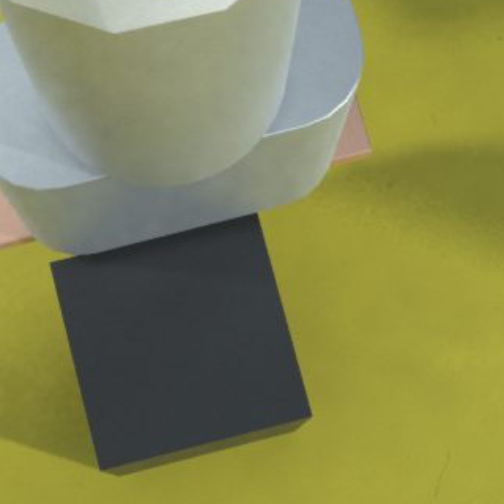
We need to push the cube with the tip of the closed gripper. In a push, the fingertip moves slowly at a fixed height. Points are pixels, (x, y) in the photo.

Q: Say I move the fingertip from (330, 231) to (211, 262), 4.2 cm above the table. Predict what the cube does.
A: It slides, and turns counterclockwise by about 20° (seen from above).
